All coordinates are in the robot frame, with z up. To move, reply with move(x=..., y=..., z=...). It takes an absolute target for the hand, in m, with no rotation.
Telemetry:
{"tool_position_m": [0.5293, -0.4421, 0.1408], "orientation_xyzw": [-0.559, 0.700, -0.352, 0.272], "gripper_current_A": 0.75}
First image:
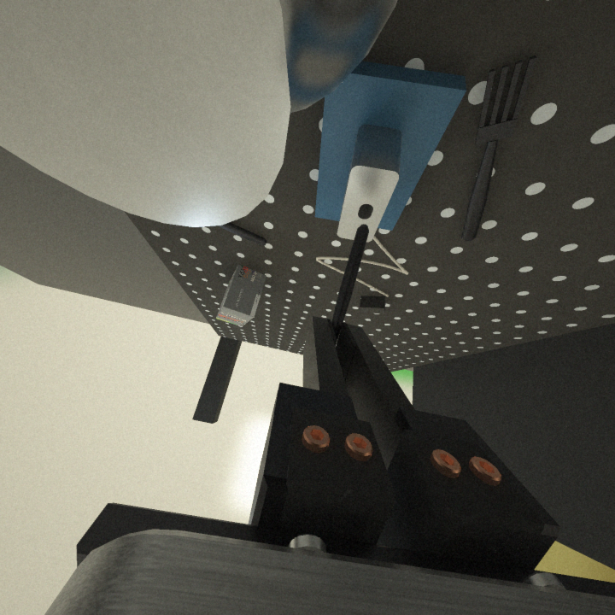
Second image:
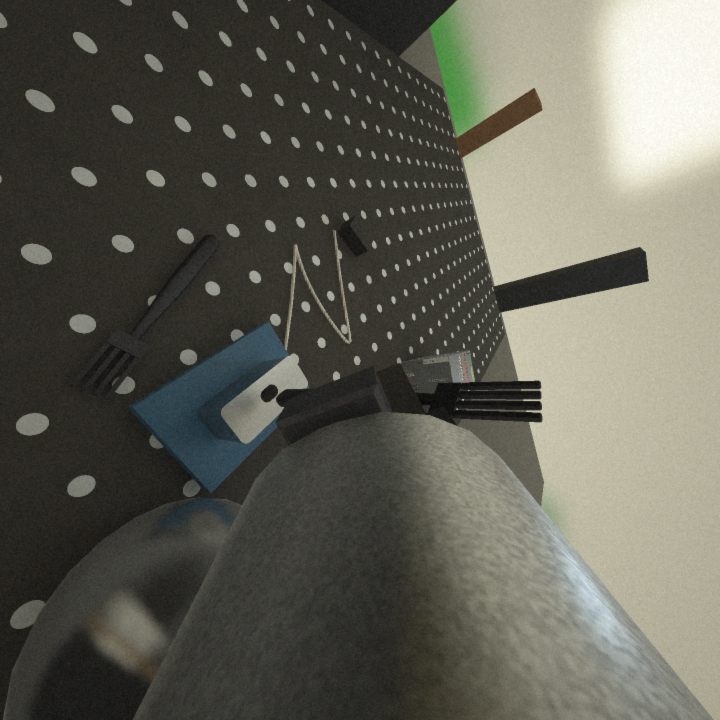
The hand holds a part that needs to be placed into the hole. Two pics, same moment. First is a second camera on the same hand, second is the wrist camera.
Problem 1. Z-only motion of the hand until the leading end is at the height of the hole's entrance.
move(x=0.5293, y=-0.4421, z=0.1224)

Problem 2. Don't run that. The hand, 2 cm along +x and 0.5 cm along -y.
move(x=0.5493, y=-0.4471, z=0.1408)
